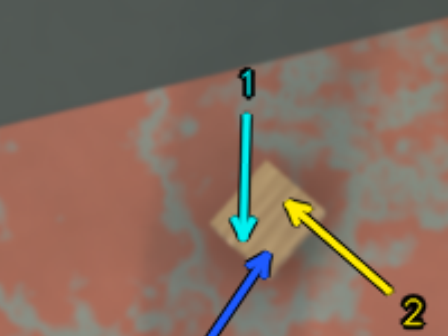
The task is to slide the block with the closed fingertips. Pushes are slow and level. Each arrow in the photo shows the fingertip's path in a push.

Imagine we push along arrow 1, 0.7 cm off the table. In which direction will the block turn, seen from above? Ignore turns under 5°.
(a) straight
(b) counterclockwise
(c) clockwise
b
